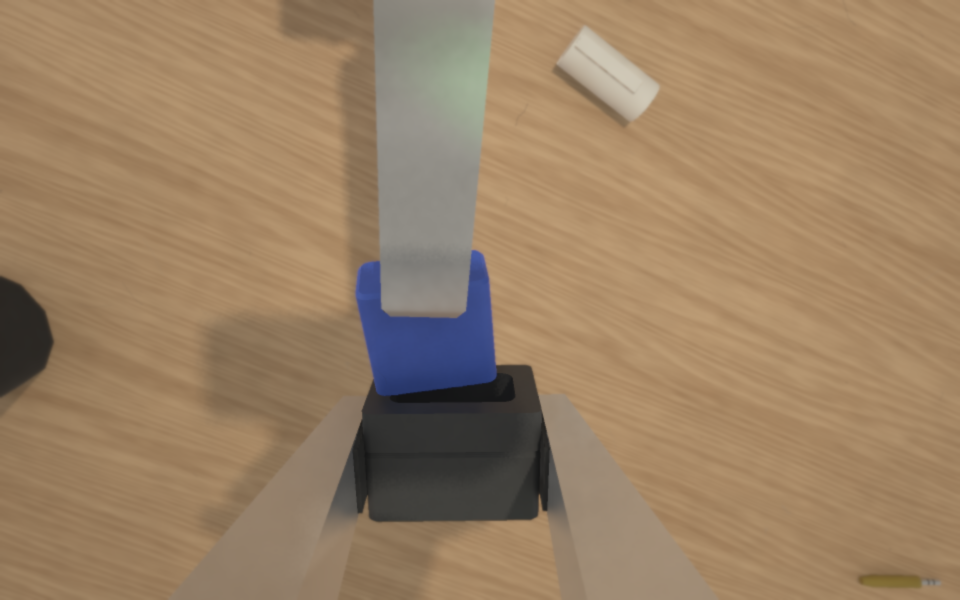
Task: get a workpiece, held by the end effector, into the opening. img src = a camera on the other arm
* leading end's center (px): (435, 370)
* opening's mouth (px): (453, 387)
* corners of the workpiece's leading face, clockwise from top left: (381, 360), (487, 346), (494, 382), (380, 397)
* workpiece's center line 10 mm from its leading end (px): (430, 335)
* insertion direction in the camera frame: [0.00, 0.96, 0.29]
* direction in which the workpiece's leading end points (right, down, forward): [0.07, 0.84, 0.54]
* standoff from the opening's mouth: 3 mm
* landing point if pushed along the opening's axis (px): (436, 382)
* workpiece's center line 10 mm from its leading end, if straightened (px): (434, 329)
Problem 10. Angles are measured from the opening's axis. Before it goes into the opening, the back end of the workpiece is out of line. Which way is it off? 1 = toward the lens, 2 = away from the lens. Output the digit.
1
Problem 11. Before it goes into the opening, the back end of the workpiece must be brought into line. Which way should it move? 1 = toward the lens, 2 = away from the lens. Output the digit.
2
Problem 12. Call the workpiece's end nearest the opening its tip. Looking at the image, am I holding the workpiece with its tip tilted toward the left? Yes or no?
No
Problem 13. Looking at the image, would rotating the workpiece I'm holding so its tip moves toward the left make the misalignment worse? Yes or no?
No
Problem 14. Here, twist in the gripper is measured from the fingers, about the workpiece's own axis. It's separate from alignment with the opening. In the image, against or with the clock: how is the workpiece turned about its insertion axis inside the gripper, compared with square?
with the clock
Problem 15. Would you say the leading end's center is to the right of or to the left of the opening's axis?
left
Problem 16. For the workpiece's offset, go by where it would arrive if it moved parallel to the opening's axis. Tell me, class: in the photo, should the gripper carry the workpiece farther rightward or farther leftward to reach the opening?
It should carry it farther rightward.
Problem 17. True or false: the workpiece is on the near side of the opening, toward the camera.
False
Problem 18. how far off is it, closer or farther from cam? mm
farther, 3 mm
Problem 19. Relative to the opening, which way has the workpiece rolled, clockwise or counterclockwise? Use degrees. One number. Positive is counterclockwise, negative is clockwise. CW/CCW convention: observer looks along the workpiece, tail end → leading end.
5
